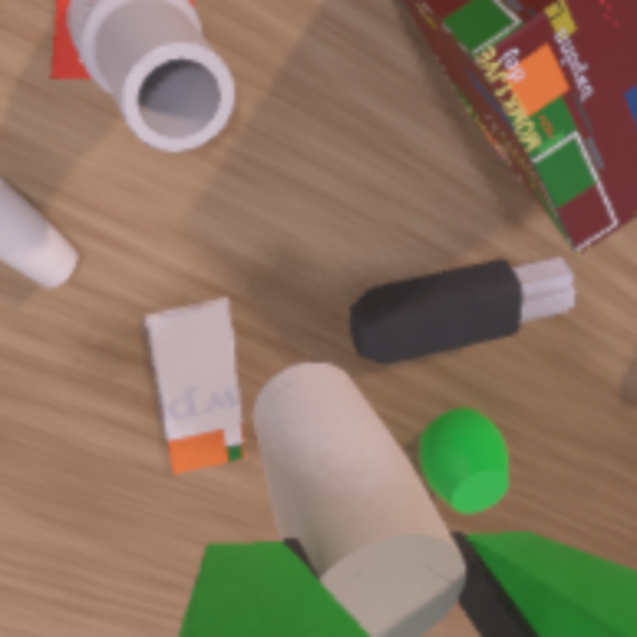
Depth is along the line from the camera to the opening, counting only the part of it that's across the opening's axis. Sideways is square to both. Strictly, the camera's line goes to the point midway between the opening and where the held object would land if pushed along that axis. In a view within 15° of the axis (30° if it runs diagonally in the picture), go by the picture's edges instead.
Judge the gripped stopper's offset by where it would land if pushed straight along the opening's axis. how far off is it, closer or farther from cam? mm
closer, 3.9 mm
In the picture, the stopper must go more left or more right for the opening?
More right
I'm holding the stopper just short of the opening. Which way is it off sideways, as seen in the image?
Left.
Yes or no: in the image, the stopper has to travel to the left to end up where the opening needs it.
No
